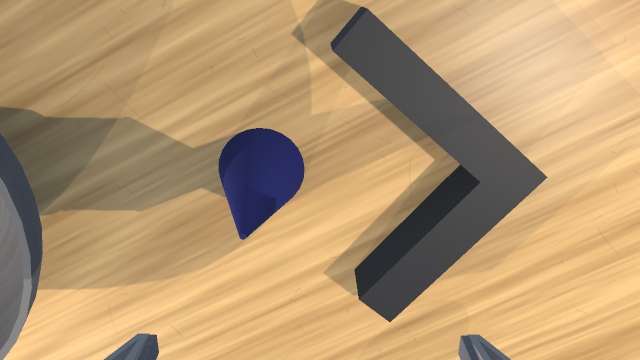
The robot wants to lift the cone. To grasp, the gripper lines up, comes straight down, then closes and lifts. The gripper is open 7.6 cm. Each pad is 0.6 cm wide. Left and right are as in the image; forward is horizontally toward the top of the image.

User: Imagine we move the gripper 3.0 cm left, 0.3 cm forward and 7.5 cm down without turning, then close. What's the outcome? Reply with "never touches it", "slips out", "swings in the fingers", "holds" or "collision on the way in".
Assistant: holds
